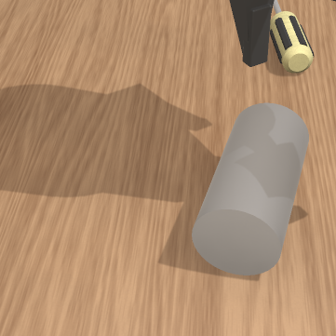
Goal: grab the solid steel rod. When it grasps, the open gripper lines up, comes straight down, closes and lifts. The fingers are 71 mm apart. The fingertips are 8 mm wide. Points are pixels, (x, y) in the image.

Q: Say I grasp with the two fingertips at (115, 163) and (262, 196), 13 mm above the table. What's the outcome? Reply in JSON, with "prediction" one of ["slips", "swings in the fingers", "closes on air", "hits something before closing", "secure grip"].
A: {"prediction": "hits something before closing"}
